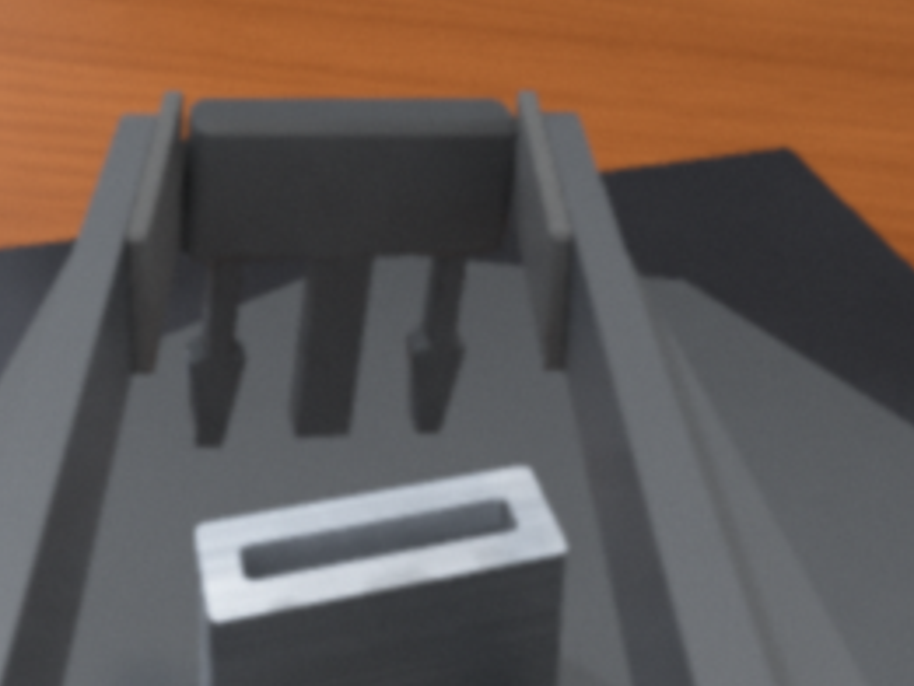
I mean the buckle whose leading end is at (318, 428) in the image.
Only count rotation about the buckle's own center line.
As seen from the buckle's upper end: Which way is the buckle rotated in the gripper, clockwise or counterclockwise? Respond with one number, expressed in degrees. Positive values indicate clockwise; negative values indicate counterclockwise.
-13
